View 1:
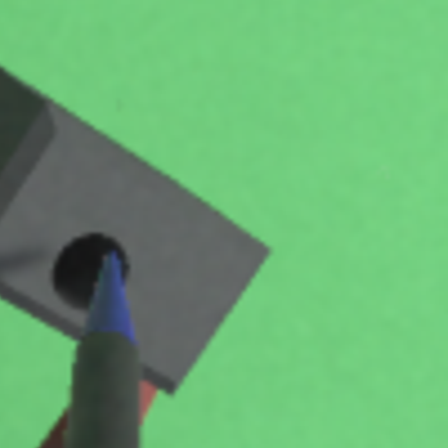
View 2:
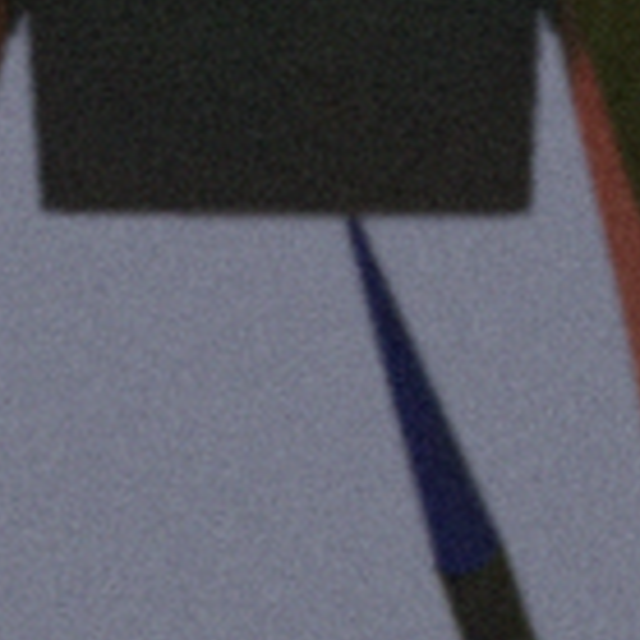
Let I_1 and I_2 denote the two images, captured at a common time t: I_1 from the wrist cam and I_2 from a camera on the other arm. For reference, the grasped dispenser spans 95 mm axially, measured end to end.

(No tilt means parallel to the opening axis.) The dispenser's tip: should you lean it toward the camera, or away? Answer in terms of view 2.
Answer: toward
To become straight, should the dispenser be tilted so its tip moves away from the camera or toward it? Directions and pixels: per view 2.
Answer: It should be tilted so its tip moves toward the camera.
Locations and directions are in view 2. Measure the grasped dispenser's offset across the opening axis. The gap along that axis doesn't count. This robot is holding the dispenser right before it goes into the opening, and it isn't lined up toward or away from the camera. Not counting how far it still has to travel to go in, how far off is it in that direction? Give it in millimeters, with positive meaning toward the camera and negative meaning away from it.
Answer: -4 mm
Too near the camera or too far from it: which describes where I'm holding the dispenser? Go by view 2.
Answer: Too far from it.
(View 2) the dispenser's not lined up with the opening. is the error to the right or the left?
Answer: to the right
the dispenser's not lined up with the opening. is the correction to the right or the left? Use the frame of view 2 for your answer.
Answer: to the left
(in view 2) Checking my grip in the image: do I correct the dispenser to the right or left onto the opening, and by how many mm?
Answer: Left, 3 mm
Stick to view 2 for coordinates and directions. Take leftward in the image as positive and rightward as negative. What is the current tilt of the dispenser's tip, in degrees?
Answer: 17.8°
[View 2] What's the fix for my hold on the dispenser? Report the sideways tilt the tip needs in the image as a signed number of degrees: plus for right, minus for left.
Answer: 17.8°
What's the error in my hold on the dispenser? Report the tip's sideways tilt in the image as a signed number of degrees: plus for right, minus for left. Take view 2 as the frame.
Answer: -17.8°
